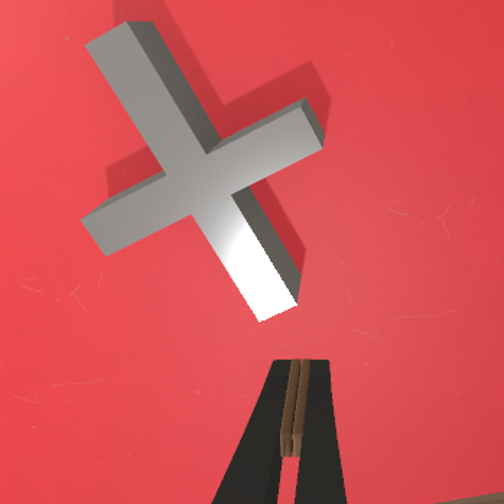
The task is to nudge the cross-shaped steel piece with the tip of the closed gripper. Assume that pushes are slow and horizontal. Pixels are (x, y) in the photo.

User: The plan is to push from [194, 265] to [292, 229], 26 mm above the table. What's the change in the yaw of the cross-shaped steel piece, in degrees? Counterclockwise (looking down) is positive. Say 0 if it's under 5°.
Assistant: 30
